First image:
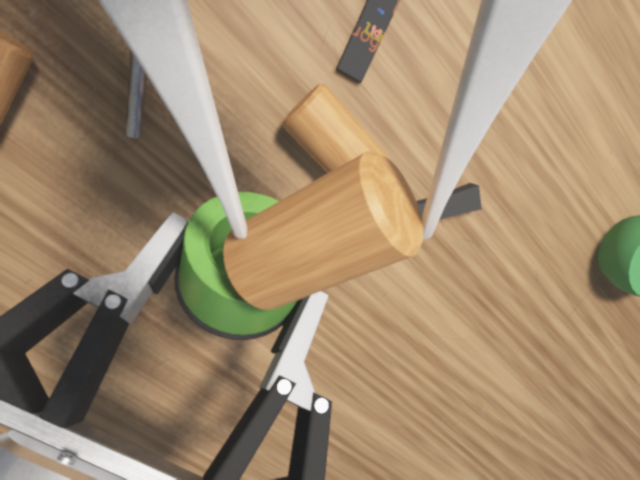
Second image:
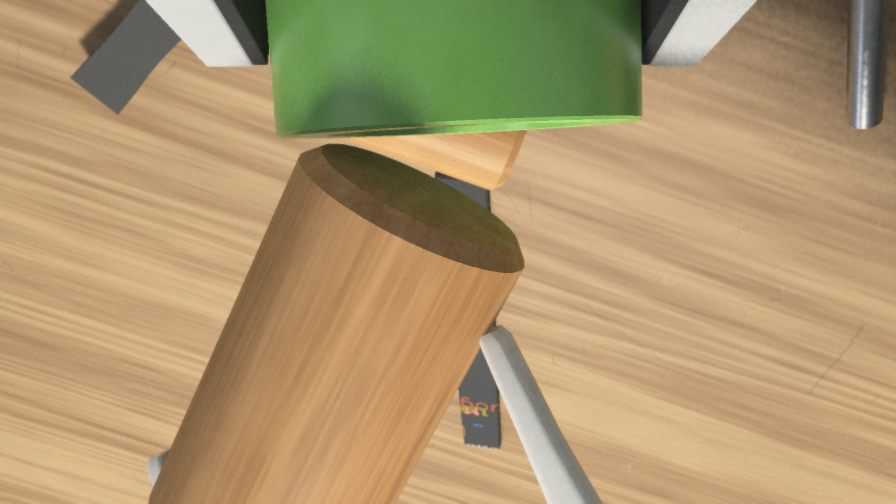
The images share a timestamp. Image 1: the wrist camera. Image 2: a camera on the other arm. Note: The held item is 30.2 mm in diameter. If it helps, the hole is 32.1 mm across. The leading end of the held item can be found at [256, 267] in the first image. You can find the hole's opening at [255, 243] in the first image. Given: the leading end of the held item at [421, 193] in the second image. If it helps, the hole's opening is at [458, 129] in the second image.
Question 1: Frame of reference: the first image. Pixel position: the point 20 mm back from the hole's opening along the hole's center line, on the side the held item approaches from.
[268, 210]
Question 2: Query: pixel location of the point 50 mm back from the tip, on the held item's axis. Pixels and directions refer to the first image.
[384, 206]
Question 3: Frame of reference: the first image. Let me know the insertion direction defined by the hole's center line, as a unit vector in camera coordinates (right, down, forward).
[-0.35, 0.55, 0.76]
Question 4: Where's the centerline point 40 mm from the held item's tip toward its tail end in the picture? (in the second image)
[292, 455]
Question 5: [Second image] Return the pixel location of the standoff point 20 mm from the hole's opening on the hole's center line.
[465, 273]
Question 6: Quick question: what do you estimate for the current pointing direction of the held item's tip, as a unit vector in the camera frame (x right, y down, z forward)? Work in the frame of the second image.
[0.44, -0.86, -0.26]
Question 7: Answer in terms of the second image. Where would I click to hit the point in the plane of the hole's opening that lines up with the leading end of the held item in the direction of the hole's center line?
[418, 129]
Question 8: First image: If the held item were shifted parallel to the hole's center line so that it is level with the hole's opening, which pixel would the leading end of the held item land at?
[251, 278]
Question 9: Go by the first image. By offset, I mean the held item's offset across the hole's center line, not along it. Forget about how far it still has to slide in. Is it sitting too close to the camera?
Yes
